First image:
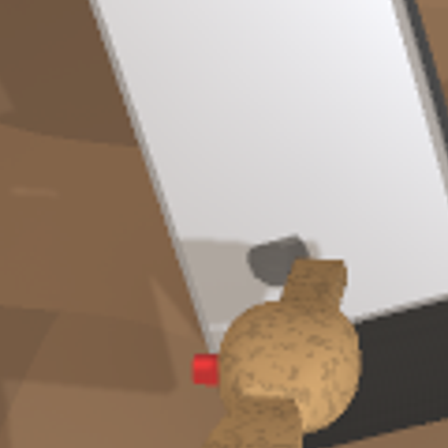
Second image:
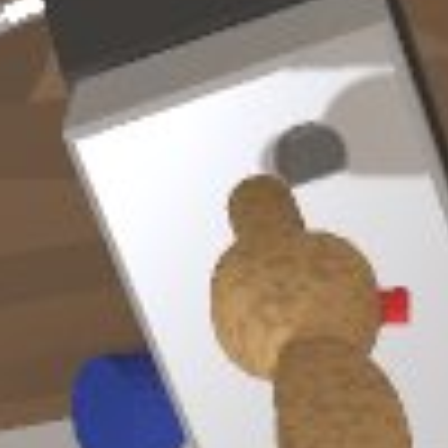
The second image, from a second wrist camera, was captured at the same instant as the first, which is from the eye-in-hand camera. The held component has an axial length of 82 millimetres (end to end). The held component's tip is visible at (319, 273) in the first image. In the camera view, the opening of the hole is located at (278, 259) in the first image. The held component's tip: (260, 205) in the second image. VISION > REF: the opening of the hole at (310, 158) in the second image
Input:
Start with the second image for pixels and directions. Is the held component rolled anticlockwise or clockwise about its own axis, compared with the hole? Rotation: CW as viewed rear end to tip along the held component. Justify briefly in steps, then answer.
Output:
Across its tip, its midline runs from (226, 208) to (294, 203)
Matched to the hole, that would run from (228, 217) to (292, 193)
So it's rolled about 17° clockwise
Answer: Clockwise
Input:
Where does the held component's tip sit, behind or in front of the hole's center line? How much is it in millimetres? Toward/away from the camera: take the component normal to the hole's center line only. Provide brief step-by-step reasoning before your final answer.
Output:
The second image: tip at (260, 205), hole at (310, 158)
The first image: tip at (319, 273), hole at (278, 259)
Let g be the gap along the axis, d the offset away from the second image's camera, and s the offset to the right in the second image
s ≈ -4.6 mm
In the second image it looks 3.8 mm out along the axis: 0.31 g + 0.95 d + 0.04 s = 3.8
In the first image it looks 1.0 mm out along the axis: 0.34 g - 0.94 d + 0.08 s = 1.0
Solving: g = 8.2 mm, d = 1.5 mm
Answer: 1.5 mm behind
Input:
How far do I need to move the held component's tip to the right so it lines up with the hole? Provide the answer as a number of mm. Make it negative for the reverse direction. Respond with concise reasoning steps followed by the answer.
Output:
Tip at (260, 205), hole at (310, 158)
Gap along the axis ≈ 8.4 mm
Pushed straight in, it lands at (260, 175)
Its miss has a component of 50.7 px to the left
Scale that way ≈ 10.96 px/mm
Offset = 50.7 / 10.96 = 4.6 mm
Answer: 4.6
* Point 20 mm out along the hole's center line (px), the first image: (271, 327)
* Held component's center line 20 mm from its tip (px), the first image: (294, 347)
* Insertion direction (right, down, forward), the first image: [0.13, -0.47, 0.87]
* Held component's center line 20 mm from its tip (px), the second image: (288, 285)
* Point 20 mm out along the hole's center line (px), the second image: (316, 232)
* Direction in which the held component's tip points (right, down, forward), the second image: [-0.13, -0.44, 0.89]
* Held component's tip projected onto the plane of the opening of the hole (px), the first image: (320, 247)
